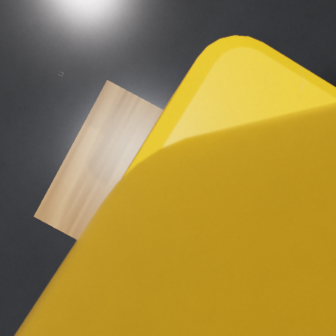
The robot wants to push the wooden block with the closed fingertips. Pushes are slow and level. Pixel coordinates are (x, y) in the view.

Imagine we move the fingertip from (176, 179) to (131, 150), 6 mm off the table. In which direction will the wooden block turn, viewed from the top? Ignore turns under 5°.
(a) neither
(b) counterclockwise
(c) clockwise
b
